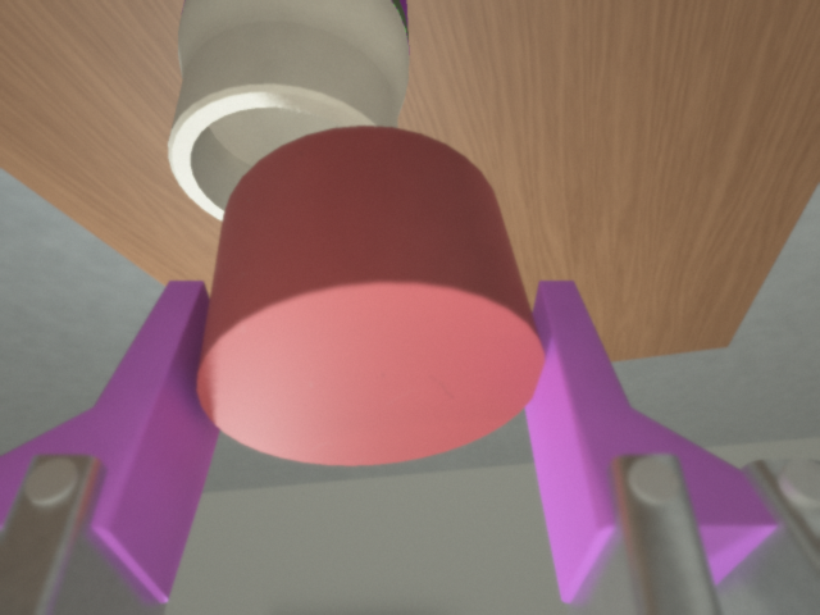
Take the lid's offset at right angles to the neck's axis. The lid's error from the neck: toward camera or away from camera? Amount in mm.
Toward camera, 2.8 mm.

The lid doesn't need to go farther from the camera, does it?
Yes, it does.

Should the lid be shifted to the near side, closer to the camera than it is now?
No

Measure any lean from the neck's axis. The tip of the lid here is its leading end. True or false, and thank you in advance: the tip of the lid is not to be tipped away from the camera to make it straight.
True

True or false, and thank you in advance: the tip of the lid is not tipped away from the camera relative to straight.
False

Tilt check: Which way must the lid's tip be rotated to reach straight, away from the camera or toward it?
The tip must be rotated 11.4° toward the camera.

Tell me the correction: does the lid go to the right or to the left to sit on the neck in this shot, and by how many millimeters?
To the left, 14.4 millimeters

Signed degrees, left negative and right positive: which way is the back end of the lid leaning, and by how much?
+2.3°

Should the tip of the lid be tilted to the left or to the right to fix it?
The tip should be tilted to the right.

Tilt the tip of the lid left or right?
Right
